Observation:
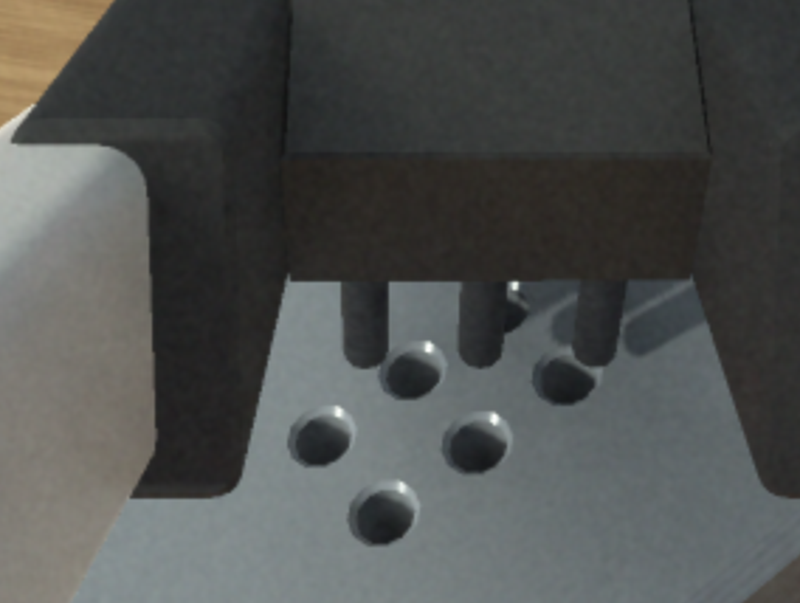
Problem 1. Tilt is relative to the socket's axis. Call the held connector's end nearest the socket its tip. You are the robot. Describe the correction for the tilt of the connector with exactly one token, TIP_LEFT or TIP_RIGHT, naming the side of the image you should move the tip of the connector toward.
TIP_RIGHT

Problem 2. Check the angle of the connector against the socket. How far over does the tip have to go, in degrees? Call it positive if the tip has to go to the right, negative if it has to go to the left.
+11°

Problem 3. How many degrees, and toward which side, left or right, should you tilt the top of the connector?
11 degrees, left

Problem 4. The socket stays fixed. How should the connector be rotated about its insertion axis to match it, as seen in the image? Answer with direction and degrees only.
counterclockwise 35 degrees

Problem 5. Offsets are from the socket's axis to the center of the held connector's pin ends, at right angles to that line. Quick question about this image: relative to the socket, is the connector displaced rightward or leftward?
It's displaced rightward.

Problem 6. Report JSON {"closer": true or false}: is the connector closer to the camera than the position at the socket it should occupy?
{"closer": false}

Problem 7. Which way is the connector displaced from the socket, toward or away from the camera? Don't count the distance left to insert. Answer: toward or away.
away

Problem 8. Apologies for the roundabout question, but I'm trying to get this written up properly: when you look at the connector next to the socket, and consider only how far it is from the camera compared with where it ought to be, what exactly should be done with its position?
Move it closer to the camera

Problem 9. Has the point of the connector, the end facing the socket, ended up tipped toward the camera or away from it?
Away from it

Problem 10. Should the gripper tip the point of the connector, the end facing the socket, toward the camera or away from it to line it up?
Toward the camera

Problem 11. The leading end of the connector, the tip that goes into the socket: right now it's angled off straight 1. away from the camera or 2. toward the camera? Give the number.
1
